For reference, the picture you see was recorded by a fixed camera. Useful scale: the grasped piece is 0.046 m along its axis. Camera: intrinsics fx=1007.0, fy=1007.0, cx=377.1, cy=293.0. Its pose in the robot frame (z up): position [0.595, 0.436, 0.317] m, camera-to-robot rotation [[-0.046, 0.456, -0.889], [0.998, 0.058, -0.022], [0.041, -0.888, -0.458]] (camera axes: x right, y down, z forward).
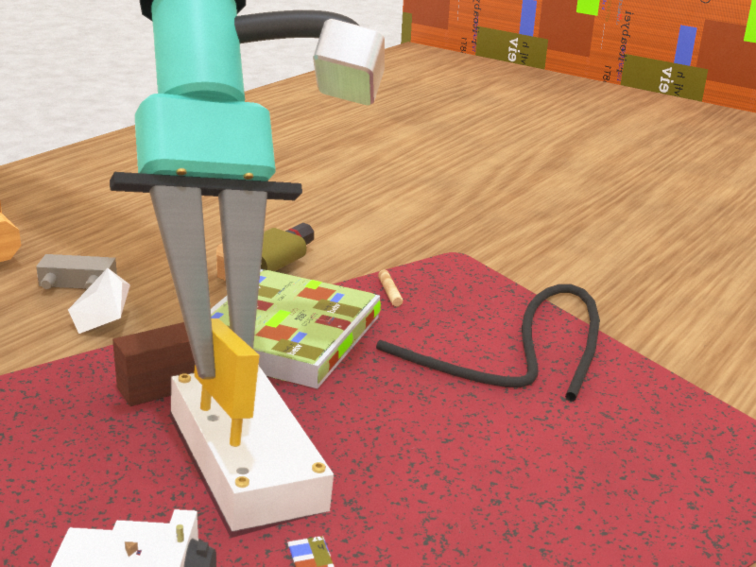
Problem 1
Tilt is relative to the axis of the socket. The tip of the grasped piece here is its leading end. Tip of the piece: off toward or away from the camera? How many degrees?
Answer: Toward, 12°
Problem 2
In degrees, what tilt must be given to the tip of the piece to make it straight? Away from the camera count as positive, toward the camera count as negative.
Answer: +12°
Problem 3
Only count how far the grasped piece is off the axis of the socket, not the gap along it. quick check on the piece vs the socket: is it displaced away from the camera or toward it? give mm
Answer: toward the camera, 3.0 mm
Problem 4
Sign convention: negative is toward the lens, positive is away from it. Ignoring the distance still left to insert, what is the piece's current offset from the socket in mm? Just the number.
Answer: -3.0
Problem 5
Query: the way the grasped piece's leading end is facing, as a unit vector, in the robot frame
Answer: [0.25, -0.07, -0.96]
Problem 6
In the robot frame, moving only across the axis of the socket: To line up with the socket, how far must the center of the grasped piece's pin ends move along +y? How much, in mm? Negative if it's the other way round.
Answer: 3.7
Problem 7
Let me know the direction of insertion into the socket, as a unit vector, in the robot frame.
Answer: [0.03, -0.07, -1.00]
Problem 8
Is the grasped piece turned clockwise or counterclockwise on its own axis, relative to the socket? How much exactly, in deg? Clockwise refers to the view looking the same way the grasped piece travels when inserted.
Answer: clockwise, 1°
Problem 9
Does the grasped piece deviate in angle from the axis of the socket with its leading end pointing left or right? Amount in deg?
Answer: left, 2°
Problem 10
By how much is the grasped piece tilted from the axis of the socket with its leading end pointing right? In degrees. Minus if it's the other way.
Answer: -2
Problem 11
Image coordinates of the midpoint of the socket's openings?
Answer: (227, 442)
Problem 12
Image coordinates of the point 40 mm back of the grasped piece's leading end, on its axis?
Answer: (226, 346)
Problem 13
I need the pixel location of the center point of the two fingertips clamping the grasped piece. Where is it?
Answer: (225, 377)
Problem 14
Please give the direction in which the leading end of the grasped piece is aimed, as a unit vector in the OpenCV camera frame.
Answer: [-0.12, 0.97, 0.22]
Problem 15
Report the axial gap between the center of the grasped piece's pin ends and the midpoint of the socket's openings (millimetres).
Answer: 11.2 mm
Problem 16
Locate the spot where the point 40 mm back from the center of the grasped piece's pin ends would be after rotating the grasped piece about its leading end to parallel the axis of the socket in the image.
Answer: (222, 353)
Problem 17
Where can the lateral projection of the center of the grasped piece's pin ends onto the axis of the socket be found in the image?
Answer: (228, 423)
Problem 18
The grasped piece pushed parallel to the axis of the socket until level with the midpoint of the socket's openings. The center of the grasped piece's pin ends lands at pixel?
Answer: (218, 446)
